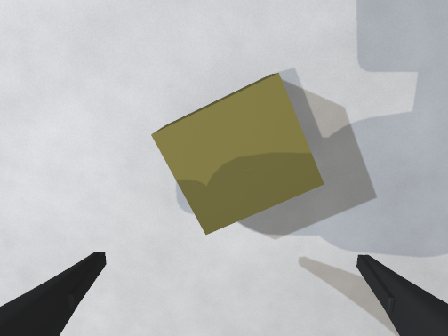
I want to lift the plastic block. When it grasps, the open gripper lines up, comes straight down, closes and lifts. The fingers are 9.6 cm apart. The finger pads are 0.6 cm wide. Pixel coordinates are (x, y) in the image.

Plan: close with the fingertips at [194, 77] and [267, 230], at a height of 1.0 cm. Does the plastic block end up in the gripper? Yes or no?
Yes
